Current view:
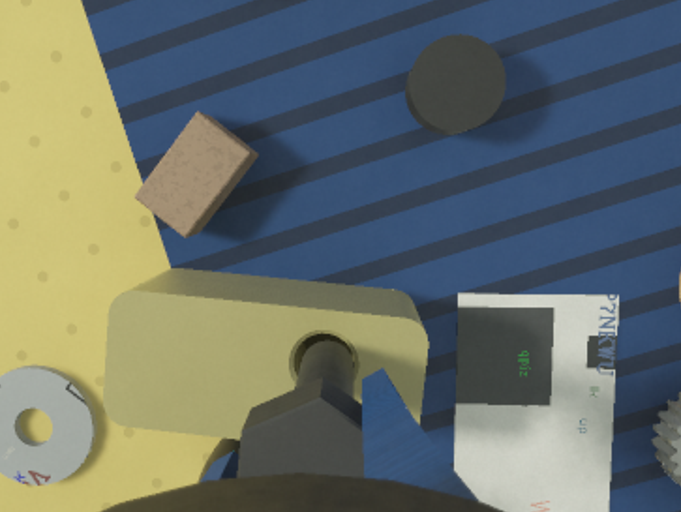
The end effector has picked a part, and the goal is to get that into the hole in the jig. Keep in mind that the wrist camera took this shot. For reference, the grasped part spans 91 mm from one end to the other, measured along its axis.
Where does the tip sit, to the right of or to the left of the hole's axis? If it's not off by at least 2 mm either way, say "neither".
neither
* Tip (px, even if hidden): [327, 365]
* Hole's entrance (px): [323, 364]
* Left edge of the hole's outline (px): [293, 363]
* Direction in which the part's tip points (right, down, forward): [0.08, -0.14, 0.99]
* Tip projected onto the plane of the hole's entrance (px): [327, 363]
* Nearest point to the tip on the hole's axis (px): [323, 366]
